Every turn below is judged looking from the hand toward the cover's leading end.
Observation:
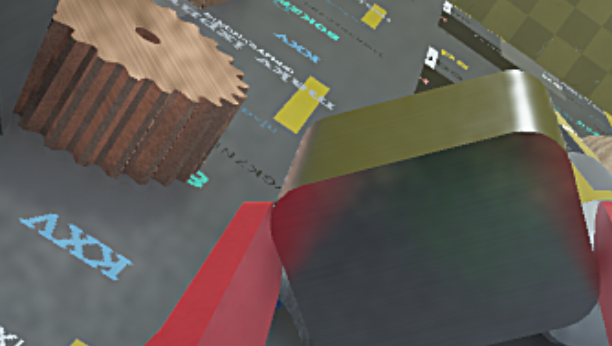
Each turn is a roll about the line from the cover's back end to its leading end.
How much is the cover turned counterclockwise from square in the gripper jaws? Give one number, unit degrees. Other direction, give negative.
15

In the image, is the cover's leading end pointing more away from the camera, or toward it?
Away
